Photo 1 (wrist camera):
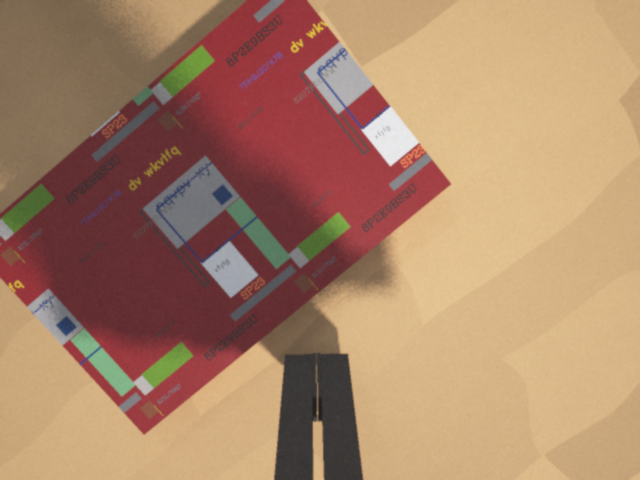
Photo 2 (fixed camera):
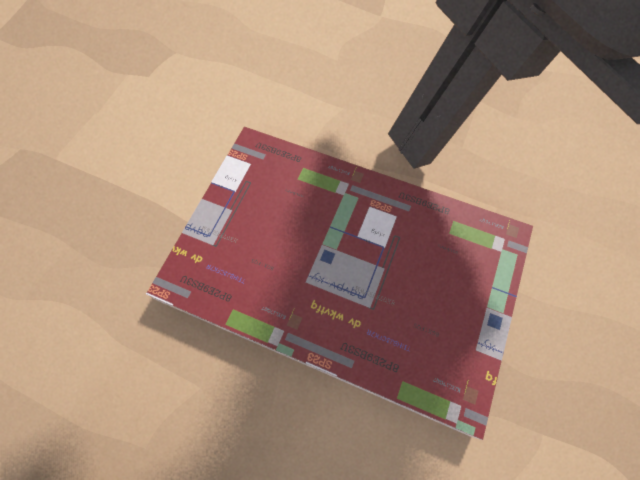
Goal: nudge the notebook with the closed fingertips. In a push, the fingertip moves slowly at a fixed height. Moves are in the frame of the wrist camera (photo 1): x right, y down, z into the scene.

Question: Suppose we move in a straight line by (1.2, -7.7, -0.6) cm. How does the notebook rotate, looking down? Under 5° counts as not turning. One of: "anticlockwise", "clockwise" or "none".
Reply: anticlockwise

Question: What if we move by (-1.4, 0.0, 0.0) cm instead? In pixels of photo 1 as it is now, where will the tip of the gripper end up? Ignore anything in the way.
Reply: (281, 364)

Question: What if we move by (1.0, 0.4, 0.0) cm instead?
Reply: (340, 375)
